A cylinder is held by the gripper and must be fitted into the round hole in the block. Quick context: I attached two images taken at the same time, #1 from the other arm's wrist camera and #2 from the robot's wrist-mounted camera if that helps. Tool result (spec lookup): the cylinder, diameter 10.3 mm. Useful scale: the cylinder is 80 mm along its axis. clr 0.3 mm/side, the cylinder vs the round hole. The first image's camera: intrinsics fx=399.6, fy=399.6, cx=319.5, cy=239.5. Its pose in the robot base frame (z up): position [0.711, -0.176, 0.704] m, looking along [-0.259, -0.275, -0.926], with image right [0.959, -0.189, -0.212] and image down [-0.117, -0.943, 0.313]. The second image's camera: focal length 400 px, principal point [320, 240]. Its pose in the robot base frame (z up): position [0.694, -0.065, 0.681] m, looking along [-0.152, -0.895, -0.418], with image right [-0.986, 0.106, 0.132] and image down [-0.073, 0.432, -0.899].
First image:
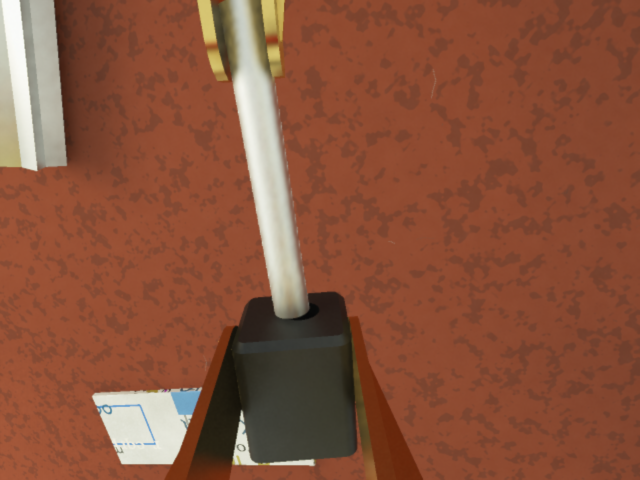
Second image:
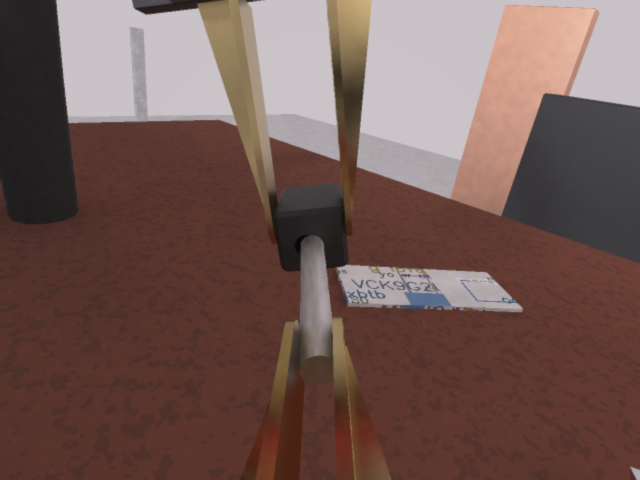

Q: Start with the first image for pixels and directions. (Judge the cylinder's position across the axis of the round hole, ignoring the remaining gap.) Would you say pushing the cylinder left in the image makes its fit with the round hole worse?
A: Yes

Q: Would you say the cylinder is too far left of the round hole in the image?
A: Yes

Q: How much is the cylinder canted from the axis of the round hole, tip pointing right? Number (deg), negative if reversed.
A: +3

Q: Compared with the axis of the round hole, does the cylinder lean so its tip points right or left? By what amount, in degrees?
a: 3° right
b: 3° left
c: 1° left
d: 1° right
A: a

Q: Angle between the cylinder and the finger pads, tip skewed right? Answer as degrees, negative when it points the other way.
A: +3
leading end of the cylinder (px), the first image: [292, 309]
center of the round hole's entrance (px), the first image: [301, 311]
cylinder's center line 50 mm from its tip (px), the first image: [263, 136]
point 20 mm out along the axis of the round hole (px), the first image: [294, 247]
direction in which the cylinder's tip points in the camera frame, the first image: [0.13, 0.94, 0.32]
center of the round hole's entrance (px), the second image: [306, 245]
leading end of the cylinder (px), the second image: [312, 245]
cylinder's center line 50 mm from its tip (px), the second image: [315, 307]
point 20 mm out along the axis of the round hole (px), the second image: [304, 266]
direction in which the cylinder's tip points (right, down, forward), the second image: [-0.04, -0.40, 0.91]
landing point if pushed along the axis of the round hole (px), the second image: [312, 245]
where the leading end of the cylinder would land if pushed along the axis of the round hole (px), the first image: [292, 311]

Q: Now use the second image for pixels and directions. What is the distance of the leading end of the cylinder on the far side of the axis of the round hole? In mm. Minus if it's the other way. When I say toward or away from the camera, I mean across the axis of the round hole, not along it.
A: -0.5
